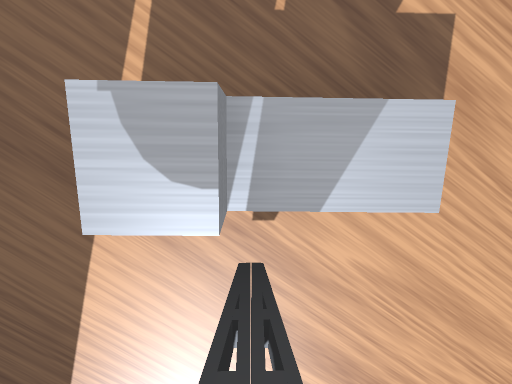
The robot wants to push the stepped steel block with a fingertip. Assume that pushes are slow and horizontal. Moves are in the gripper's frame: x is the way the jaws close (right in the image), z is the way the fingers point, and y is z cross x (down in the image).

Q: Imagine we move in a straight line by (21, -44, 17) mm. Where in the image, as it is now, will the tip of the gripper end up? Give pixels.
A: (318, 131)

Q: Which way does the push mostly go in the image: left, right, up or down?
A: up

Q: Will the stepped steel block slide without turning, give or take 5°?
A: No.

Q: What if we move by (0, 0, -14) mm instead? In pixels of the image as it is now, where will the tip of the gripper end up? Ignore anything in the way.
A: (250, 308)

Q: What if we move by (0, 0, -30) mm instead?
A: (249, 367)
